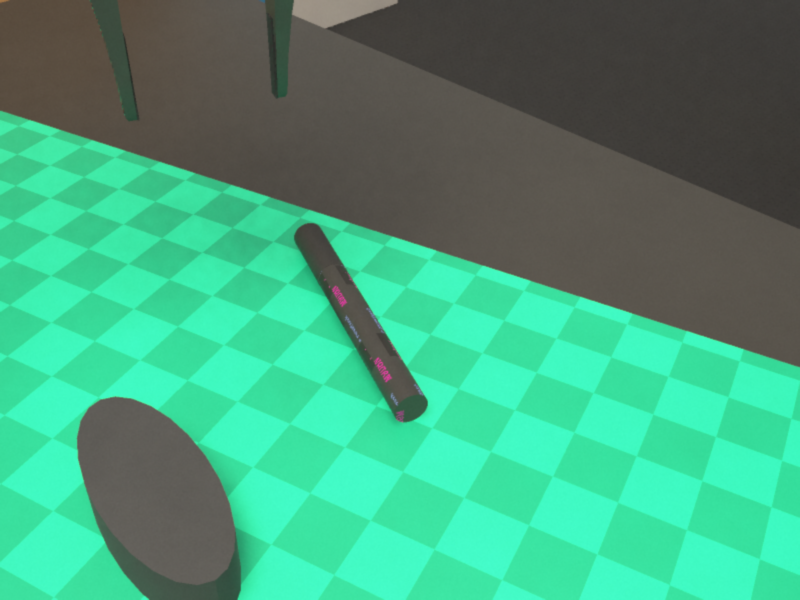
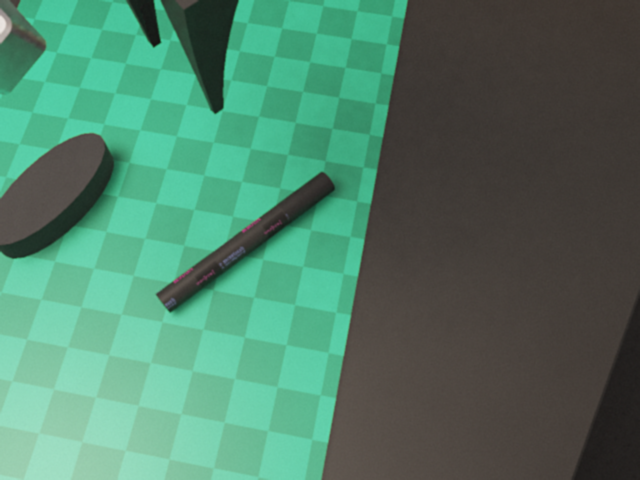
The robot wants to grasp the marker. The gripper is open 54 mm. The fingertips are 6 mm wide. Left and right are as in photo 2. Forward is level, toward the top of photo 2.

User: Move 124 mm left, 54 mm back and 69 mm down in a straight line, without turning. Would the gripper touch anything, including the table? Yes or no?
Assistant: No
